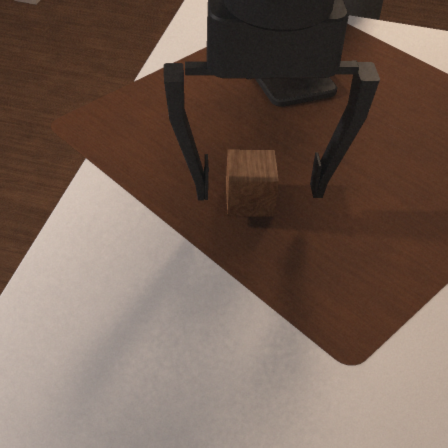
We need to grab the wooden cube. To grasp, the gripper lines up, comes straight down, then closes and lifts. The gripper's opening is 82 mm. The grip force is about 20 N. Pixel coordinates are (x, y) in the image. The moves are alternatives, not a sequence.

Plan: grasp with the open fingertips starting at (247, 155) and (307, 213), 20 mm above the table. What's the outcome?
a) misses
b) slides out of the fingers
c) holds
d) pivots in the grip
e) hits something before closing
b

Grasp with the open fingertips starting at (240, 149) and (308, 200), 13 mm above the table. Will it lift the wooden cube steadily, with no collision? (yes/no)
no

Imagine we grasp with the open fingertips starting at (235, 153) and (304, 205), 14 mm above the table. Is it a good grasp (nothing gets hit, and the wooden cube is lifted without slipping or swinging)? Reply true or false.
false

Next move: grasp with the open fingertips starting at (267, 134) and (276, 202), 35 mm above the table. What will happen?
It's held firmly, and lifts cleanly.

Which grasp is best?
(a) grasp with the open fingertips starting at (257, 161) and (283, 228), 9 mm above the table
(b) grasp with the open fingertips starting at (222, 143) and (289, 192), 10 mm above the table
(a)

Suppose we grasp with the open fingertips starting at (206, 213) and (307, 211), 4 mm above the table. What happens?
It's held firmly, and lifts cleanly.

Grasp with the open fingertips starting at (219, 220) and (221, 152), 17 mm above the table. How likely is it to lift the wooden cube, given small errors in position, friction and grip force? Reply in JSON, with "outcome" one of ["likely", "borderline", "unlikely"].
{"outcome": "borderline"}

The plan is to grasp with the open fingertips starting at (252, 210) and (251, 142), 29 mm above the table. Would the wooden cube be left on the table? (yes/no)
no

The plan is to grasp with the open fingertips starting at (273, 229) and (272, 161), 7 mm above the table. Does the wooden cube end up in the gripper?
Yes

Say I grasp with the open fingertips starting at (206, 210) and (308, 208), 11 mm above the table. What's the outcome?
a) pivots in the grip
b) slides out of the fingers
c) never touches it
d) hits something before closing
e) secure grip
e
